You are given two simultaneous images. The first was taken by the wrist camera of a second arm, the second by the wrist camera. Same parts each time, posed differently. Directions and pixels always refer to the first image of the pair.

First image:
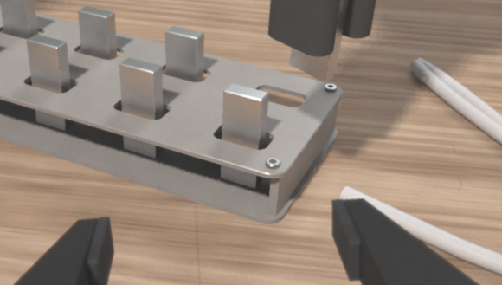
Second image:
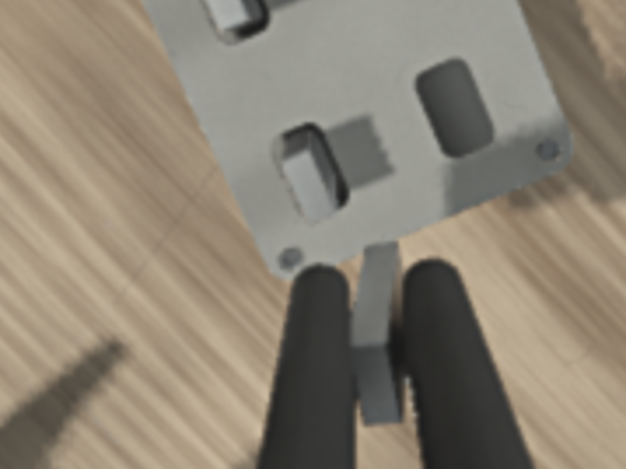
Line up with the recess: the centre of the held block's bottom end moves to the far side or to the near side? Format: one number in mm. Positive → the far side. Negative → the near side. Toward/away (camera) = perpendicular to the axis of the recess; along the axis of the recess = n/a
+30.7

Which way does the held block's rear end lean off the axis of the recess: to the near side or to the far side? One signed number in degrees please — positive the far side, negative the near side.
-10

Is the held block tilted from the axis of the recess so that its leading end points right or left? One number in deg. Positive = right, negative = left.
-2

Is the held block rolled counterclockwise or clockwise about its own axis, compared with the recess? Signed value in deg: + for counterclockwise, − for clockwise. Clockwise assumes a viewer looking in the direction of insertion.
-13

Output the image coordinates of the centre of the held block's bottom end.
[312, 70]

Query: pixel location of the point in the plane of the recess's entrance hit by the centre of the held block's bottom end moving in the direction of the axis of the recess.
[304, 139]

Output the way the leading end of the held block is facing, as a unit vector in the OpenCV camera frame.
[-0.04, 0.72, 0.69]

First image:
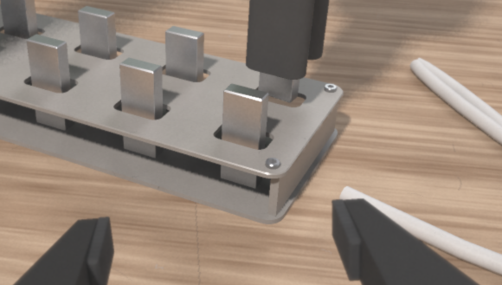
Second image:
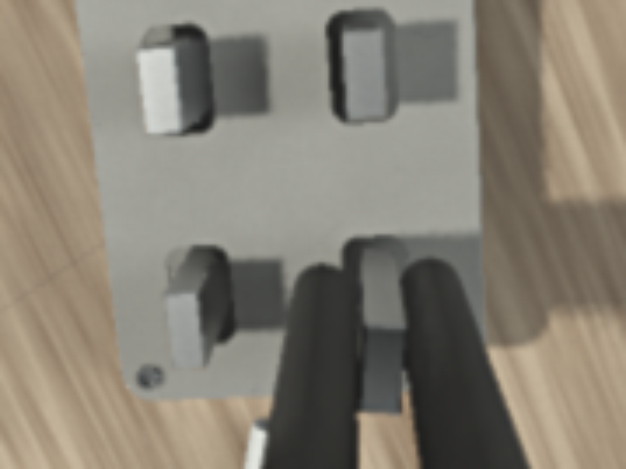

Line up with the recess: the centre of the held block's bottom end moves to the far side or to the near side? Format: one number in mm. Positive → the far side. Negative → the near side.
-0.1

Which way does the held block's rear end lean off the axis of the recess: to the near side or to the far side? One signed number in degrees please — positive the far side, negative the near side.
-1

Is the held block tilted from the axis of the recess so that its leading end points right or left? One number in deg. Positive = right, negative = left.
0

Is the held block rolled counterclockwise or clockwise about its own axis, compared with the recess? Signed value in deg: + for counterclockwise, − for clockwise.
-7

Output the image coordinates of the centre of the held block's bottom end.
[277, 95]

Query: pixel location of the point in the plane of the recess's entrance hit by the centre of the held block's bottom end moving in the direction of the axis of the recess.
[277, 95]

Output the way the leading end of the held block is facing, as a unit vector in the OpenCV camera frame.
[-0.04, 0.83, 0.56]

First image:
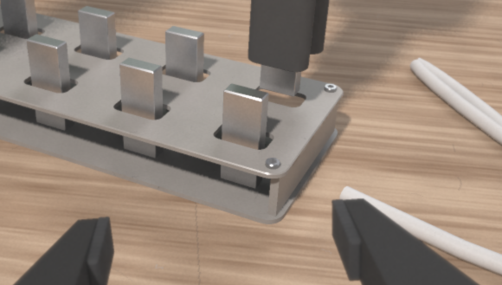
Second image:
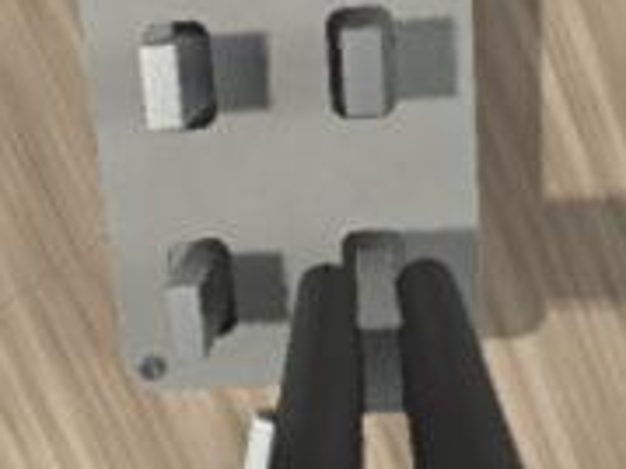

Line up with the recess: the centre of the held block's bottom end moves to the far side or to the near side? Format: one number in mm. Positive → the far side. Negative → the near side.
0.0

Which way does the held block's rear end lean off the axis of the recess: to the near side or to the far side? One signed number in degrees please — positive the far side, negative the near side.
0

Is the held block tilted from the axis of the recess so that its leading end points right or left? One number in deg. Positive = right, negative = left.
0

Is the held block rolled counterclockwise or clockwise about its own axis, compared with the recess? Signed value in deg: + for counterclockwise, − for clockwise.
0

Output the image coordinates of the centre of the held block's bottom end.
[279, 89]

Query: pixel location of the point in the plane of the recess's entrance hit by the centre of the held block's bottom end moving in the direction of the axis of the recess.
[278, 95]

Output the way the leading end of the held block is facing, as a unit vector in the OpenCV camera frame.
[-0.03, 0.83, 0.55]

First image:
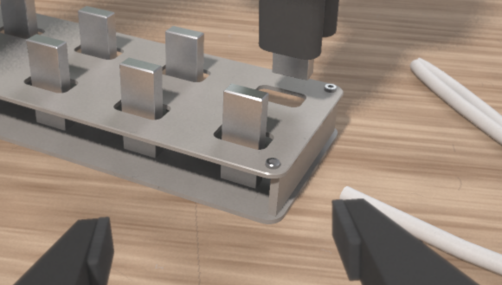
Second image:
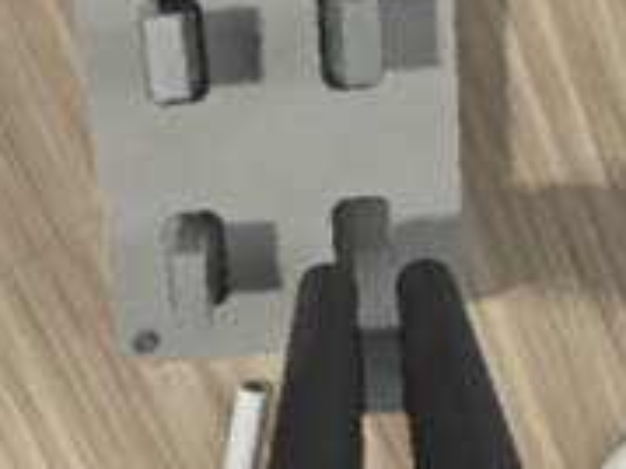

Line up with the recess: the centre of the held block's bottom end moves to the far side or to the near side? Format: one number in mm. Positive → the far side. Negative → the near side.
+1.0

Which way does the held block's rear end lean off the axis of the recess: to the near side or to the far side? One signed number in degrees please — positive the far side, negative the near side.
-6

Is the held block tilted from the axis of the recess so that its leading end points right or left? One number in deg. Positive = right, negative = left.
+2

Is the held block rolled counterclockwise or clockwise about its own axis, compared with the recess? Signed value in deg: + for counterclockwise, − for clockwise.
0

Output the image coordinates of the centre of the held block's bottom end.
[292, 73]

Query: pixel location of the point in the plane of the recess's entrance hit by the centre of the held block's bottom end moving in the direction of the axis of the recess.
[290, 98]

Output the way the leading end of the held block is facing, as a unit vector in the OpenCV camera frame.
[0.02, 0.77, 0.64]

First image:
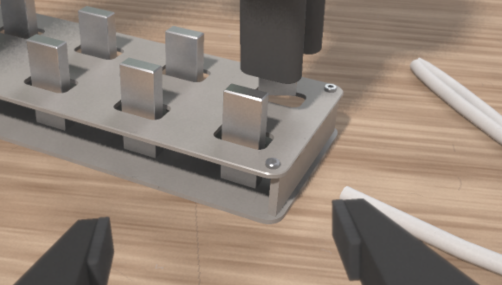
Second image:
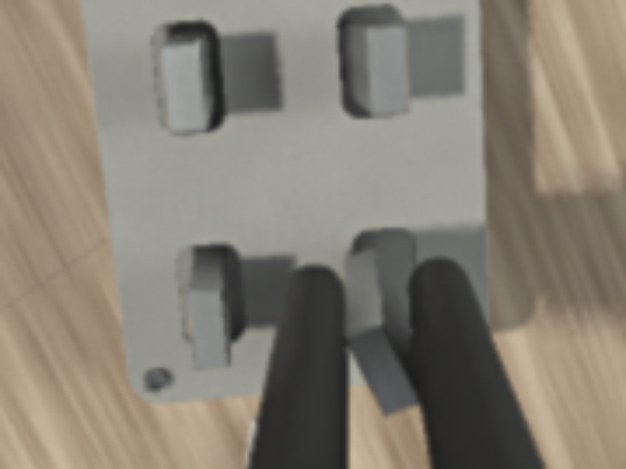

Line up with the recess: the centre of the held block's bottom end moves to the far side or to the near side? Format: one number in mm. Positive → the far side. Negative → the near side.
+2.2

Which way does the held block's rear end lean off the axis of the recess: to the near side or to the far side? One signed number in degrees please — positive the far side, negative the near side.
-7

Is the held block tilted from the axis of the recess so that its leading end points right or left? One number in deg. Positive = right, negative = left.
+2

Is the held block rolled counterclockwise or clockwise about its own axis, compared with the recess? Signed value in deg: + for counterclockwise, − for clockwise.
+21

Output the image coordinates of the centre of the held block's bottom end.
[277, 91]

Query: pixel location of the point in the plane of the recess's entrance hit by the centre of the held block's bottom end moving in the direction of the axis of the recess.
[276, 98]

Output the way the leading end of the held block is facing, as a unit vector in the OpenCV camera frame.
[0.02, 0.77, 0.64]

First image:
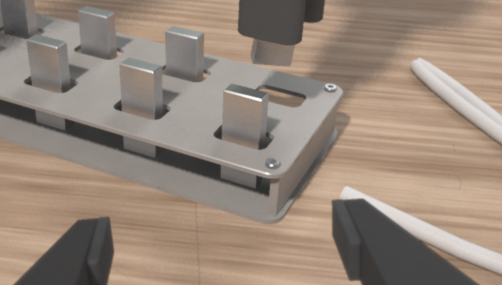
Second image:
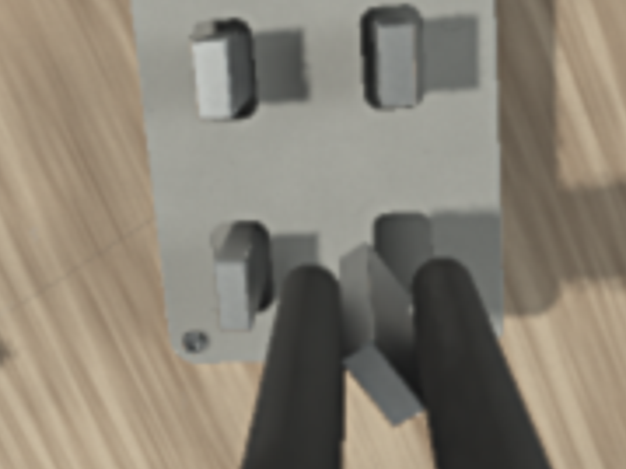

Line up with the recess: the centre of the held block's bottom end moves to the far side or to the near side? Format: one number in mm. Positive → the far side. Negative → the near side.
+5.1

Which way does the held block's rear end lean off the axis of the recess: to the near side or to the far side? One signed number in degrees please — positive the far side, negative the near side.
-2

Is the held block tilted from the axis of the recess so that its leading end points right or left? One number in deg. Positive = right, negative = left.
-6

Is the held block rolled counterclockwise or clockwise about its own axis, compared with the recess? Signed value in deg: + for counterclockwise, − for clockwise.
+31

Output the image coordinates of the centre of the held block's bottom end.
[270, 61]

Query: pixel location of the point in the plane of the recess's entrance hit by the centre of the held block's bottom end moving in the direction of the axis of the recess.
[267, 101]

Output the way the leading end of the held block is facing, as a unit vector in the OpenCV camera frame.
[-0.13, 0.80, 0.58]
